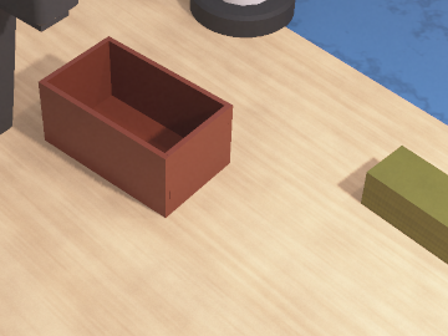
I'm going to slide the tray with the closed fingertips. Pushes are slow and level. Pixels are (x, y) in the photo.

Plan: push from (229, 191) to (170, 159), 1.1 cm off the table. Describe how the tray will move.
It slides along with almost no turn.
